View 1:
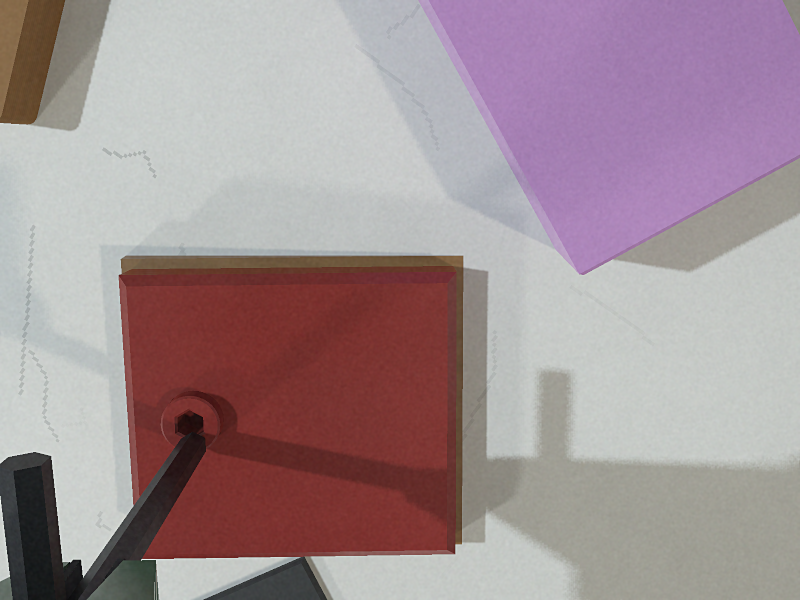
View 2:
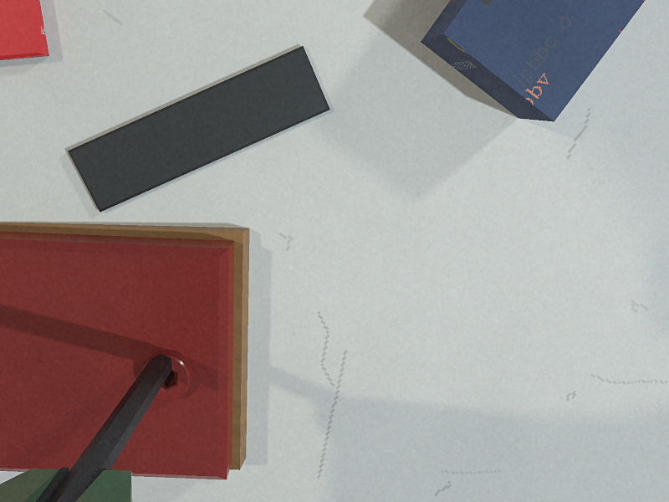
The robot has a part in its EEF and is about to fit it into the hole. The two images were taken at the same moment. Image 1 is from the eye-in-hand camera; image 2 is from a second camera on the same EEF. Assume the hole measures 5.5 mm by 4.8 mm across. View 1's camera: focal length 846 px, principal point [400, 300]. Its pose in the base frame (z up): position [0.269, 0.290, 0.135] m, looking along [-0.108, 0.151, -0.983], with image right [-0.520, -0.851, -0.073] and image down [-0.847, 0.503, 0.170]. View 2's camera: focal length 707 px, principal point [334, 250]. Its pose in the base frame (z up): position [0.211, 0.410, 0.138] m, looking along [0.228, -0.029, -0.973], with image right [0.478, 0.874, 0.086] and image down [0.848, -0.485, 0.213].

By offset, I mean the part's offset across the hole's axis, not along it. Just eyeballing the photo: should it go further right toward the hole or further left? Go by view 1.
It should go further left.

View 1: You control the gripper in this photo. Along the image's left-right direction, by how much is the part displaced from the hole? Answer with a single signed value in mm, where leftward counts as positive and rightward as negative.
-0.6 mm

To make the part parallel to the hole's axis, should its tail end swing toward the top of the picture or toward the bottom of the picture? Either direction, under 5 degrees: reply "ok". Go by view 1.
ok

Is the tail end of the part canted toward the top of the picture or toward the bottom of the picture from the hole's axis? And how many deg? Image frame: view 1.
Down, 1.2 degrees

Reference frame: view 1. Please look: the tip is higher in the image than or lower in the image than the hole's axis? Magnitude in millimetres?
Lower, 3.6 mm
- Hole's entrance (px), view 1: [190, 425]
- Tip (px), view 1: [194, 444]
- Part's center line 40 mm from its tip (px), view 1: [127, 546]
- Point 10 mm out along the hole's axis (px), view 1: [177, 443]
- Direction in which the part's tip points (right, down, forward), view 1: [-0.01, -0.19, 0.98]
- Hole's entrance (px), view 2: [164, 378]
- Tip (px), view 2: [161, 363]
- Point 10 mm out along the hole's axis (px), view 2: [153, 397]
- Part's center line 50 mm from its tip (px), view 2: [85, 477]
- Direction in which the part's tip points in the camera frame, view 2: [-0.01, -0.19, 0.98]
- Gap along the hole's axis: 0.2 mm
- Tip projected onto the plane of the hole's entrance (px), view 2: [162, 363]
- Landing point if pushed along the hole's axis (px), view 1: [194, 443]
